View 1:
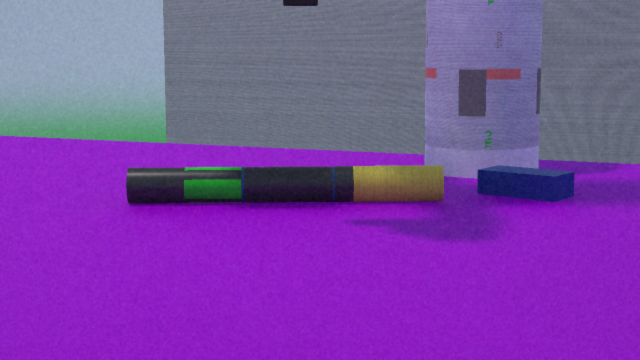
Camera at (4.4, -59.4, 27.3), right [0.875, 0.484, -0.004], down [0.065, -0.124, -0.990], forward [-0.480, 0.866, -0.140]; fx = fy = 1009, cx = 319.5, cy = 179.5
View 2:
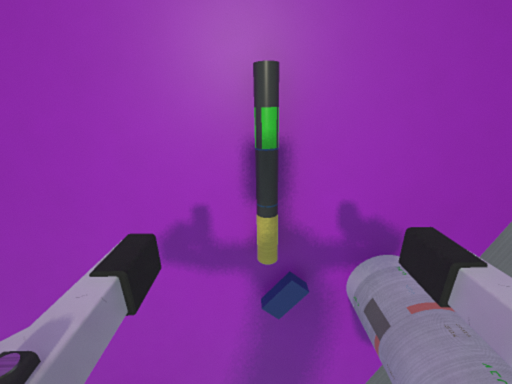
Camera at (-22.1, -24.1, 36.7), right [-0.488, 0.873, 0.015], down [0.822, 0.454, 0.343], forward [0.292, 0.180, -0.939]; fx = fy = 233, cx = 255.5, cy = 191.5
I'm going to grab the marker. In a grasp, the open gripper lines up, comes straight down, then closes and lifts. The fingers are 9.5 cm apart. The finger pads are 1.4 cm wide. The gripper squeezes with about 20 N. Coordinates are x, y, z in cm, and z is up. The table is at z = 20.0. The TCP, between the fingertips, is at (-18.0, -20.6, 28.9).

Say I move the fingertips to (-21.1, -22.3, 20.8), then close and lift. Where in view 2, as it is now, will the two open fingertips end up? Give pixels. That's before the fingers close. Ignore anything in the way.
(196, 135) and (339, 132)

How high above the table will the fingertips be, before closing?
0.8 cm

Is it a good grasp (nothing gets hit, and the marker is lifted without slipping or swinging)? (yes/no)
yes
